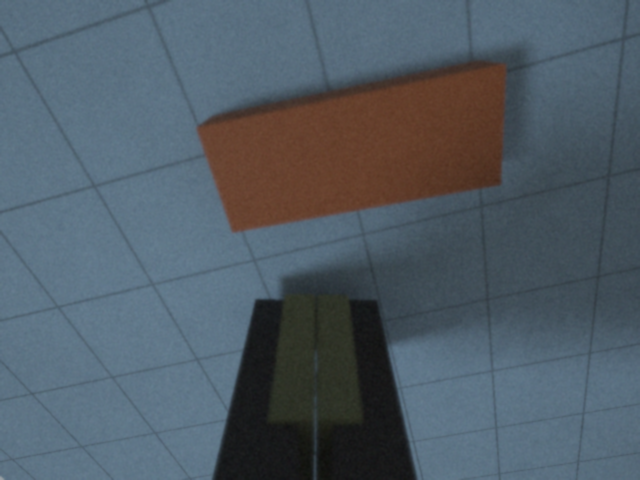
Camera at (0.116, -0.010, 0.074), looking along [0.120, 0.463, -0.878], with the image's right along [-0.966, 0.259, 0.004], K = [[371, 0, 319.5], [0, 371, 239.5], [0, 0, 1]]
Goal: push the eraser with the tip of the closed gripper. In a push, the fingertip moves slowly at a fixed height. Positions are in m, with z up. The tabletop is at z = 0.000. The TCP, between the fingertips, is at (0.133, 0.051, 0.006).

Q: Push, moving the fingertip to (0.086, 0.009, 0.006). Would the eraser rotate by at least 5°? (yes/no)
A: yes
